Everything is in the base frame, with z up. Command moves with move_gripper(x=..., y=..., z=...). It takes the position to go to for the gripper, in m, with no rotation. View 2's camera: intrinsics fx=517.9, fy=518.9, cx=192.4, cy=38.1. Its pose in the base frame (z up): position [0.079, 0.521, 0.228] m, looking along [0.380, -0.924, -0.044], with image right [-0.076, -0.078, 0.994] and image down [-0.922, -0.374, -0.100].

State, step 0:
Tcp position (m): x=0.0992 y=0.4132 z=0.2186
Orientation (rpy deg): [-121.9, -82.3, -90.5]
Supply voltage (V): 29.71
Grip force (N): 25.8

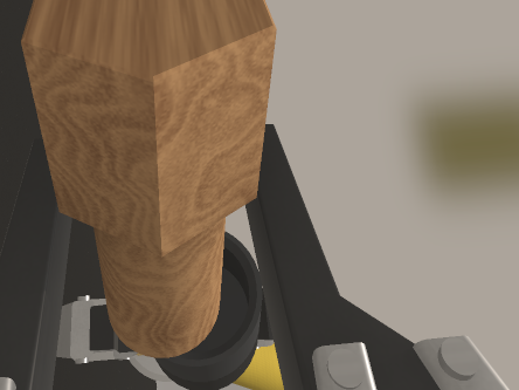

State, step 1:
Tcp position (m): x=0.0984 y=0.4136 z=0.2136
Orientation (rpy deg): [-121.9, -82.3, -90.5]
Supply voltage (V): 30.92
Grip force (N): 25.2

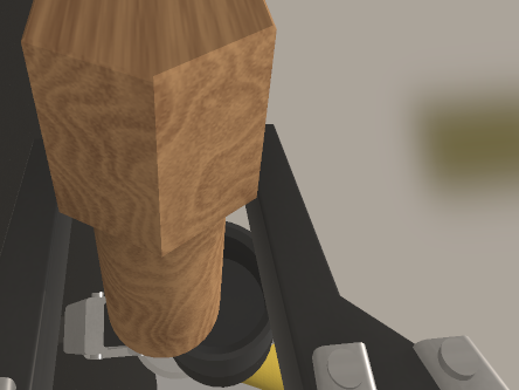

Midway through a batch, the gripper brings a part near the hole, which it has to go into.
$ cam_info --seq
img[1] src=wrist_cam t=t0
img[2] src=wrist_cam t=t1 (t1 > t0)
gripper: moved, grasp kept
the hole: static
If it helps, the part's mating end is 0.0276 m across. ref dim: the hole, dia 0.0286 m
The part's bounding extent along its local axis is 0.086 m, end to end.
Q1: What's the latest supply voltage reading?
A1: 30.92 V

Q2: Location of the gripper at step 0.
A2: x=0.0992 y=0.4132 z=0.2186

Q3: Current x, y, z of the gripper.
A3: x=0.0984 y=0.4136 z=0.2136
